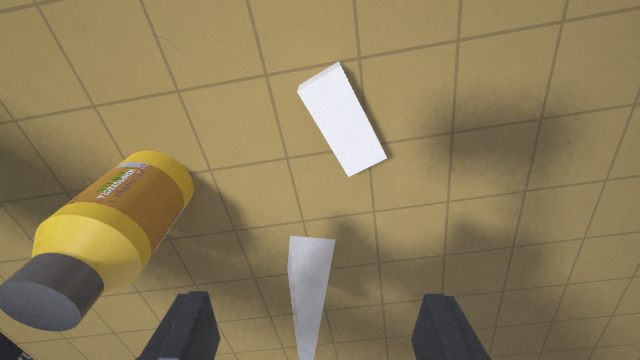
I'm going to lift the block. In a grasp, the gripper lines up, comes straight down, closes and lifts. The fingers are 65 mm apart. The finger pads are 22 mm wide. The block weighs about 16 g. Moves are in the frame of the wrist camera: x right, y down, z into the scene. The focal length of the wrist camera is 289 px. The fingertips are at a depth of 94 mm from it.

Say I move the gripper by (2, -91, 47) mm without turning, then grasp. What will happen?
It's held firmly, and lifts cleanly.
